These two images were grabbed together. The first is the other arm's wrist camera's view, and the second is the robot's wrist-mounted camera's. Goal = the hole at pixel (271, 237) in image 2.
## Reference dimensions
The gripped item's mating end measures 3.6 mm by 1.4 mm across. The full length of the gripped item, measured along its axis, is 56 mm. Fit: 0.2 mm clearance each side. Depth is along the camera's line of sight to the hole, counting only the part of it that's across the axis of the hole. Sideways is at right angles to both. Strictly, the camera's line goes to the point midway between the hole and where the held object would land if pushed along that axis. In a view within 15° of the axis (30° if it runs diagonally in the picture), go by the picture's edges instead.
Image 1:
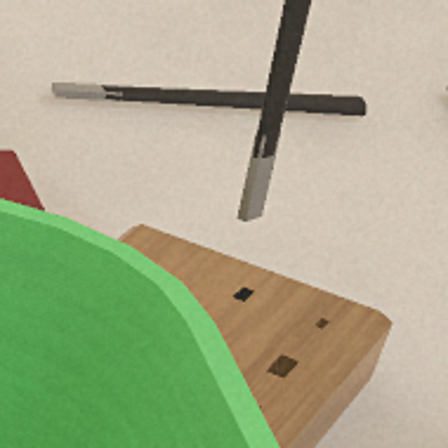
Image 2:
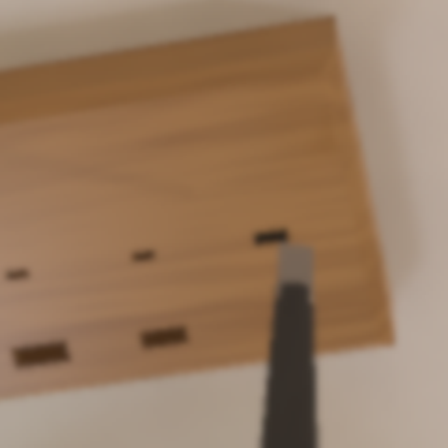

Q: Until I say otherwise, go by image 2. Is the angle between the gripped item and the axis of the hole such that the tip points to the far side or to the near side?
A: far side
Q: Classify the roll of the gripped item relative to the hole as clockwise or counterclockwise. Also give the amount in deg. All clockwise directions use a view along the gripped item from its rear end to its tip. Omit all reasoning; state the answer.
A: 17° clockwise
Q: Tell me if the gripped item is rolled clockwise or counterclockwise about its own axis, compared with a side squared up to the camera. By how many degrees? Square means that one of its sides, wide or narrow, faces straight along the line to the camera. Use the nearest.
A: Hard to tell from this view: somewhere between 23° clockwise and 8° counterclockwise. A closer look or another angle would help.
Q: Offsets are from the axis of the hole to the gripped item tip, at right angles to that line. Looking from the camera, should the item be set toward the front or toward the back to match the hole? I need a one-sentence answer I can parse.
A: It should be set toward the back.
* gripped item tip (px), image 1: (249, 217)
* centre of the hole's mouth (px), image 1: (243, 294)
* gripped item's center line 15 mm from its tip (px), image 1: (274, 107)
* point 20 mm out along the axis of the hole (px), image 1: (289, 155)
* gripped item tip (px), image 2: (295, 250)
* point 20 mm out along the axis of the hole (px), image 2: (263, 346)
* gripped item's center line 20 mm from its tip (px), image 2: (292, 349)
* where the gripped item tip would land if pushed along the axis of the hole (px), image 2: (297, 206)
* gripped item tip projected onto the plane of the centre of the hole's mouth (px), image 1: (230, 276)
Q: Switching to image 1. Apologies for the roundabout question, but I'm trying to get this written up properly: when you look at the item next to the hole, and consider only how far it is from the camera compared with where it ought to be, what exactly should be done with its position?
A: Move it closer to the camera
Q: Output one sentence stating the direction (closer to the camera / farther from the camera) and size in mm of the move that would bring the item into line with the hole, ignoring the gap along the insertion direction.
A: Move it 4.3 mm closer to the camera.
